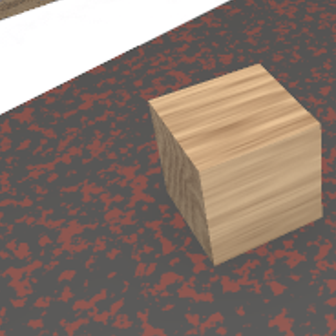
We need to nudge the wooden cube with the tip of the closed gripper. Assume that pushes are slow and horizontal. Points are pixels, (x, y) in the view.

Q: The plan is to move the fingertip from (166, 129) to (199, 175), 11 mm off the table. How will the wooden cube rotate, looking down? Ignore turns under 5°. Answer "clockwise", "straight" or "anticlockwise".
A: anticlockwise
